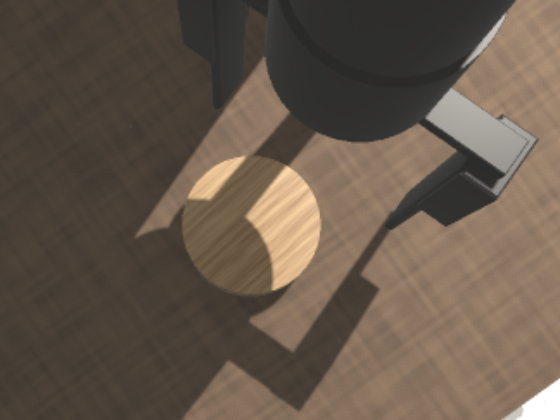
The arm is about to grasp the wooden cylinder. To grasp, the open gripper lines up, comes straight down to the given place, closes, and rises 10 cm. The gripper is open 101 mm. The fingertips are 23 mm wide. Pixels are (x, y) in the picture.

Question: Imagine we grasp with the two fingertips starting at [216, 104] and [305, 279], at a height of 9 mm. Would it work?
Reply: Yes
